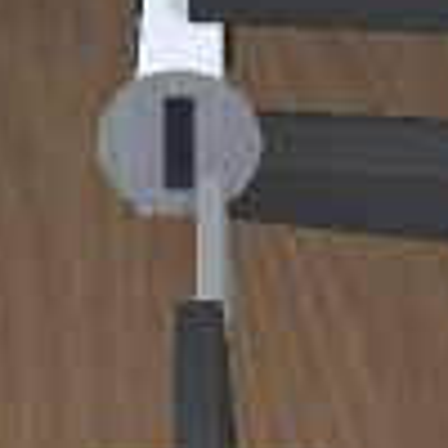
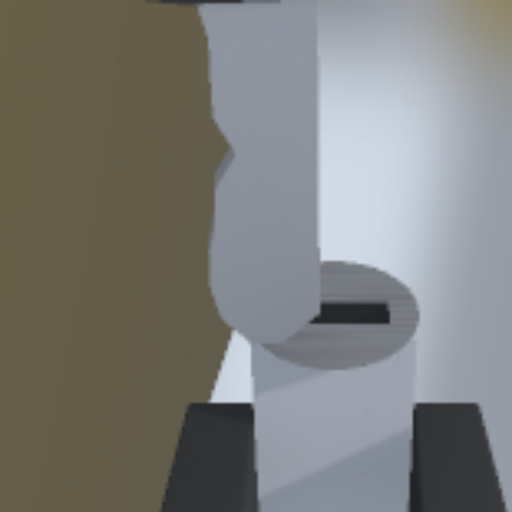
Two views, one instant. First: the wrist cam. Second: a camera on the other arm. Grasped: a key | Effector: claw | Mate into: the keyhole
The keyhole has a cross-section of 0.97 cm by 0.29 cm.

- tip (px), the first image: (214, 200)
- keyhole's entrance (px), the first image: (179, 144)
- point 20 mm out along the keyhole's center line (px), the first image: (175, 260)
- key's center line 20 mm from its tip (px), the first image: (213, 319)
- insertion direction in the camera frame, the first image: [0.00, -0.59, 0.81]
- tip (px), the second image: (267, 335)
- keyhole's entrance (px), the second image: (333, 313)
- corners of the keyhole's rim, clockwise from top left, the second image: (278, 302), (388, 302), (389, 323), (277, 323)
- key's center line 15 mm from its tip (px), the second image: (260, 188)
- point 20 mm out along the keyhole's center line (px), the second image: (333, 112)
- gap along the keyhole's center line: 0.2 mm
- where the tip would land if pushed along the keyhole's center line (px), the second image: (267, 336)
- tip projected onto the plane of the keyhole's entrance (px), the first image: (214, 199)

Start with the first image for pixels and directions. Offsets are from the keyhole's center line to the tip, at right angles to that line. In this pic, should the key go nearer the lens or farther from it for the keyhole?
Nearer

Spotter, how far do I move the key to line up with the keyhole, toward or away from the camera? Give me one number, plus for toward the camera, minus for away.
+5.6 mm

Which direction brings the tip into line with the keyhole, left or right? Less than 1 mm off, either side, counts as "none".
left

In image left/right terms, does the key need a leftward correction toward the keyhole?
Yes

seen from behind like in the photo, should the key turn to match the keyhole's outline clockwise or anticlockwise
clockwise

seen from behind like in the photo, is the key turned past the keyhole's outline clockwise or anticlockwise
anticlockwise

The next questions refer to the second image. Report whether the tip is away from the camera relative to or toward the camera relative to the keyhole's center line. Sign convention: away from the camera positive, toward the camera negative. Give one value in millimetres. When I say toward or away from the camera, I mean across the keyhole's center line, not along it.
-3.0

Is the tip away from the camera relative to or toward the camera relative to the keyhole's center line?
toward

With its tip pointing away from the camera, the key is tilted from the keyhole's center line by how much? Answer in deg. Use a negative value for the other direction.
0
